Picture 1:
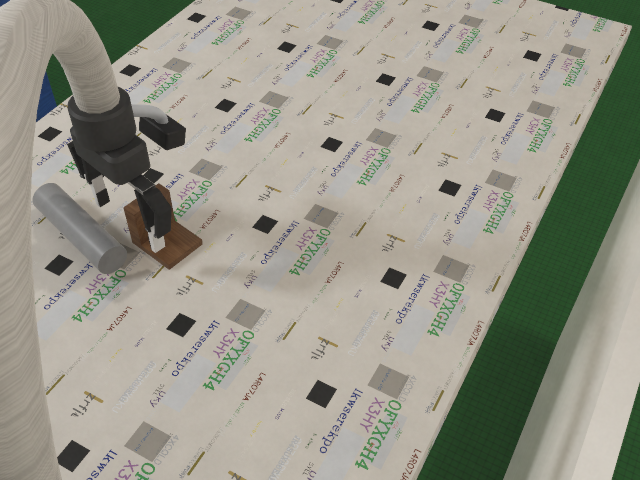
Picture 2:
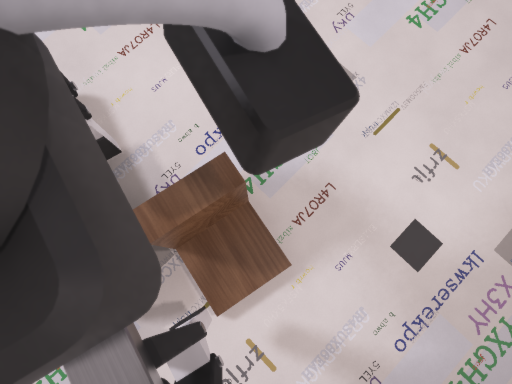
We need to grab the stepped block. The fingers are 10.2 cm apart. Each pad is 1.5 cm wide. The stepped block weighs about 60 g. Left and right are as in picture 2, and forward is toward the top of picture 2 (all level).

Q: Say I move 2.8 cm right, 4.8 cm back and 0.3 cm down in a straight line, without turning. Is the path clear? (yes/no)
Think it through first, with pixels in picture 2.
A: Path of the gripper's tip: [149, 232] to [197, 320]
Height above the table: 4.1 cm to 3.8 cm
After 4.2 cm, a finger hits the stepped block at [154, 212].
Answer: no
